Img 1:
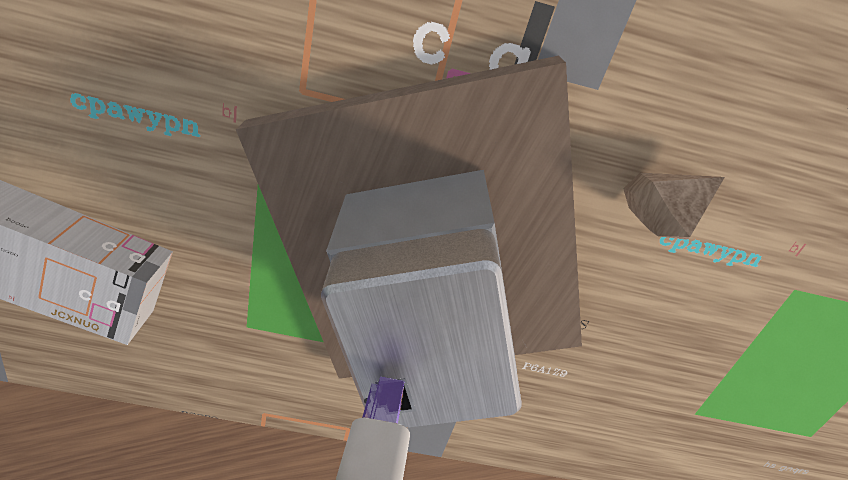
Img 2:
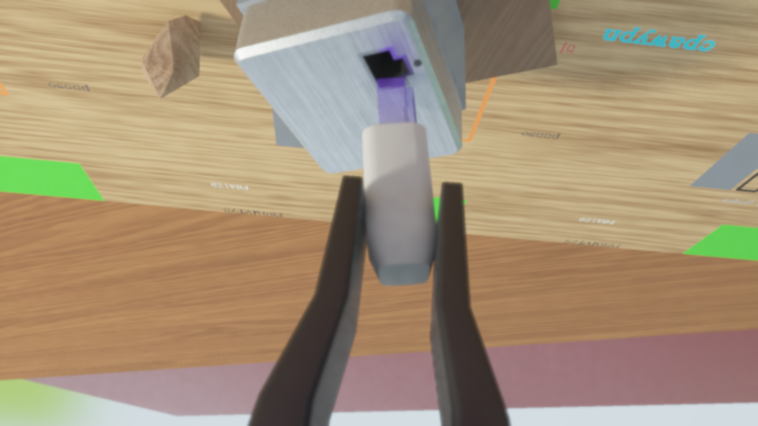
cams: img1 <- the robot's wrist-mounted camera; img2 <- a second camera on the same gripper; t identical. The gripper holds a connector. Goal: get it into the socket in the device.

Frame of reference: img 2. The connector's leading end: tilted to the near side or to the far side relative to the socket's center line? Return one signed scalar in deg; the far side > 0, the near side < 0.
1

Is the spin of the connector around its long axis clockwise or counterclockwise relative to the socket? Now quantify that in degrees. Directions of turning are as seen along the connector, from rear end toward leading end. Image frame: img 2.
18° clockwise

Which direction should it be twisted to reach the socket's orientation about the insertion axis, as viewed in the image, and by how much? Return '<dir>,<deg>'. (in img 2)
counterclockwise,18

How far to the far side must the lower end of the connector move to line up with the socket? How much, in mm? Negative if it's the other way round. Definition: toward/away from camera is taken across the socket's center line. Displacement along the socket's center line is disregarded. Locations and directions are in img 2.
-5.0

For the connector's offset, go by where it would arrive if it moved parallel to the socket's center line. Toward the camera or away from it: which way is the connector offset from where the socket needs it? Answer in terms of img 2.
Away
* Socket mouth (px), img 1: [395, 396]
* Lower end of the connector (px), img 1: [390, 392]
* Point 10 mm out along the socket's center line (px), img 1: [393, 426]
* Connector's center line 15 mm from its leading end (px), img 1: [380, 439]
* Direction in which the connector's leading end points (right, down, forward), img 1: [0.12, -0.52, 0.84]
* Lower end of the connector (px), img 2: [390, 94]
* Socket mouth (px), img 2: [384, 69]
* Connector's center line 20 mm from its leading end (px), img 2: [395, 160]
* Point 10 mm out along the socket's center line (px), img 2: [382, 102]
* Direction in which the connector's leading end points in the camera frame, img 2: [-0.05, -0.87, 0.50]
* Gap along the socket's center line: 3.1 mm
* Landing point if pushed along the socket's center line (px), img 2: [391, 84]
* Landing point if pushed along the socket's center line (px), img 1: [391, 383]

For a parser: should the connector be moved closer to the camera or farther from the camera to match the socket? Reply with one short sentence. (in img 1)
It should be moved farther from the camera.
